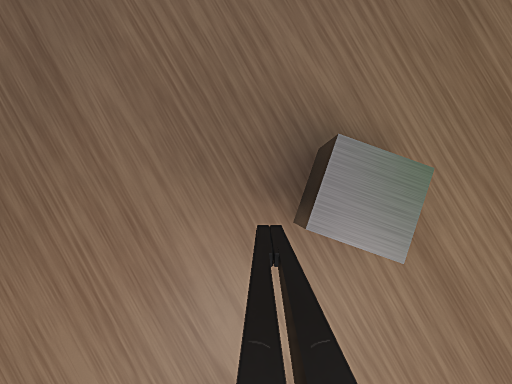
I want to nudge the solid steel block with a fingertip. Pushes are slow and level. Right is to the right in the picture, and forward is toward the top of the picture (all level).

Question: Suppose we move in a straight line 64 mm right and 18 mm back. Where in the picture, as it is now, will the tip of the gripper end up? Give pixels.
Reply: (380, 261)

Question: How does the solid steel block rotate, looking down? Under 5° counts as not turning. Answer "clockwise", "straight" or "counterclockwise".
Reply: straight

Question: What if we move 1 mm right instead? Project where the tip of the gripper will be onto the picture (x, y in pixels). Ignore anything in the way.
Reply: (271, 230)
